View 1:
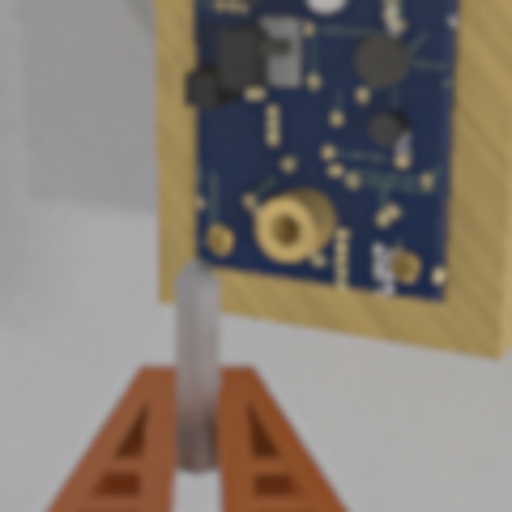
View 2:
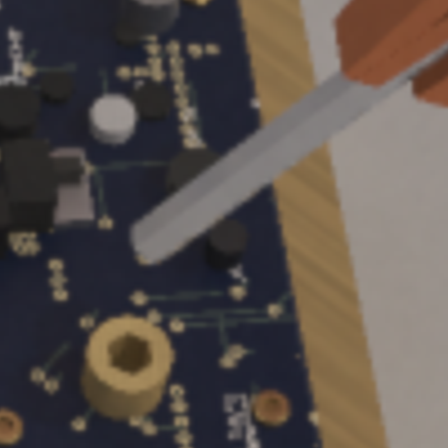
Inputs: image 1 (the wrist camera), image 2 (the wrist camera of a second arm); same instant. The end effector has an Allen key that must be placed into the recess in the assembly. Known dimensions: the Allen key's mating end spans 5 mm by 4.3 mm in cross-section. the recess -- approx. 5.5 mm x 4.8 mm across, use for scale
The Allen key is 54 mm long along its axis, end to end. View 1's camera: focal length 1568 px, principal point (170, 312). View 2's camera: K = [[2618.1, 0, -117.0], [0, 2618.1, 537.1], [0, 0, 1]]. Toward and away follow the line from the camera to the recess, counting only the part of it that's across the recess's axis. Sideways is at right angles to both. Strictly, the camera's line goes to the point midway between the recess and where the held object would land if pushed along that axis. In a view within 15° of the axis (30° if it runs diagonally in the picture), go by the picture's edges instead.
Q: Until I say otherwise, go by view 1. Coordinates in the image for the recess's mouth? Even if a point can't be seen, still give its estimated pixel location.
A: (285, 230)
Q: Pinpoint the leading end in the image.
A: (197, 275)
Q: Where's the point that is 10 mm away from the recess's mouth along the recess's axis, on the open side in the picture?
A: (255, 247)
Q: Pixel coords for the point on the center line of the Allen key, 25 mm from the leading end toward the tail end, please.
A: (197, 346)
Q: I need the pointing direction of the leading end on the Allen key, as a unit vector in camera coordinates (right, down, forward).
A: [0.02, -0.36, 0.93]
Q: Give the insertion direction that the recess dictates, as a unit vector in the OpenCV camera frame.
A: [0.50, -0.28, 0.82]
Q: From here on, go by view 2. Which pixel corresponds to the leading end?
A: (147, 243)
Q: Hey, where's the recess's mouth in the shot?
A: (130, 353)
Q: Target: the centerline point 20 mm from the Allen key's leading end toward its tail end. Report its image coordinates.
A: (271, 152)
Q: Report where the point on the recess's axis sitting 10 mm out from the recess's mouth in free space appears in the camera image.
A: (141, 309)
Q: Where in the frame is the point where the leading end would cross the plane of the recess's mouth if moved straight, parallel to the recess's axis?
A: (119, 357)
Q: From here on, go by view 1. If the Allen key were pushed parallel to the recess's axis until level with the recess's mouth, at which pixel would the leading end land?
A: (278, 231)
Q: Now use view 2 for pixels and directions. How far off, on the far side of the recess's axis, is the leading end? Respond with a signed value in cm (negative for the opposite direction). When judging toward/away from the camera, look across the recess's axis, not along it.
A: -0.1
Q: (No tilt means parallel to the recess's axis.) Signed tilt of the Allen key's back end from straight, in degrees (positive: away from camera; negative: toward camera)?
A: +8°
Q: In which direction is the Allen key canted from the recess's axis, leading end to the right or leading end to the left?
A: left
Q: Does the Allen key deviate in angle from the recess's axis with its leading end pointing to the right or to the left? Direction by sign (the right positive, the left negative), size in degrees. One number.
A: -28
